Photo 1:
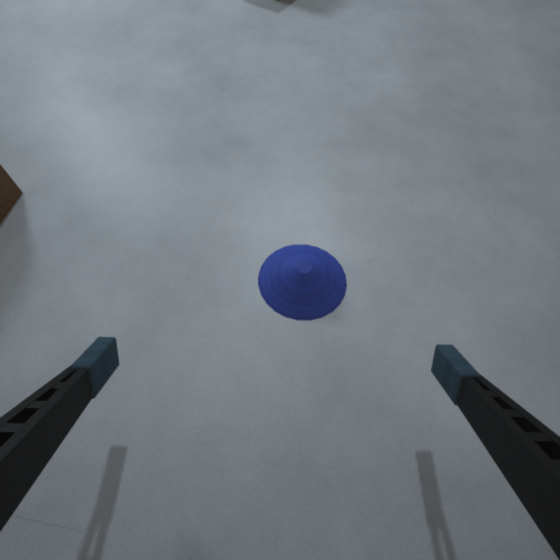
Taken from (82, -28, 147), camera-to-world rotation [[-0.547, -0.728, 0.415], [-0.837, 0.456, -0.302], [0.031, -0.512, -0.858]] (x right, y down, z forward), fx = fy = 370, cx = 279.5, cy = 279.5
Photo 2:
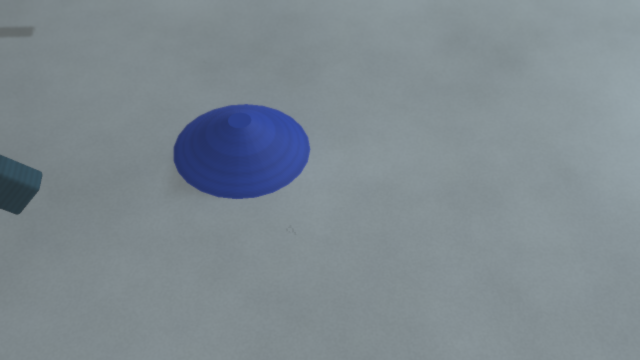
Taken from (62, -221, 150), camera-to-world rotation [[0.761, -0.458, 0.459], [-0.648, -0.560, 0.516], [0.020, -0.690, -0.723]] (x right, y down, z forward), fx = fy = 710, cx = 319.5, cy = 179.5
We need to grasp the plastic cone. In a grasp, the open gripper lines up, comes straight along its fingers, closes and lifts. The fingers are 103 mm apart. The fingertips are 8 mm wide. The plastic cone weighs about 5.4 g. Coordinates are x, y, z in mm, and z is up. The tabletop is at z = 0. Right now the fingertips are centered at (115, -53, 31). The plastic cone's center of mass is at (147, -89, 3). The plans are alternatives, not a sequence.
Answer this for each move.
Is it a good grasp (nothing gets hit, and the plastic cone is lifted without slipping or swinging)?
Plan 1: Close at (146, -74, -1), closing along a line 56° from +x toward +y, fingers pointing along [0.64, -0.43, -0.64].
No
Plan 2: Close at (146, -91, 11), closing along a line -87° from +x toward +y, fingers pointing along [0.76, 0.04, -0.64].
No
